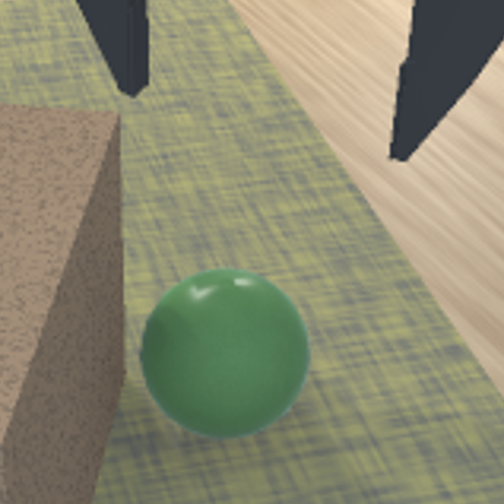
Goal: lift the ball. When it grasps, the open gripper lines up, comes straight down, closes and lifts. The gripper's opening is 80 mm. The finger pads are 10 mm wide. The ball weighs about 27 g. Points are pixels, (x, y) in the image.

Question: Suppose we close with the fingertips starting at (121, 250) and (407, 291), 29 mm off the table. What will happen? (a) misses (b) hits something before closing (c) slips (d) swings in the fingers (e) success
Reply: a
